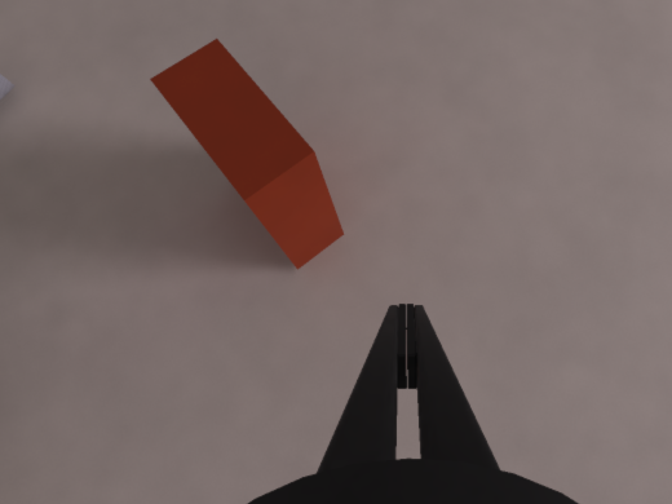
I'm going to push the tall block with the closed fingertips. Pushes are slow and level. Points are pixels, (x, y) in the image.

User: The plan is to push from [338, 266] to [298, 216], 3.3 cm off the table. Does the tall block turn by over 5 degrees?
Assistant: No
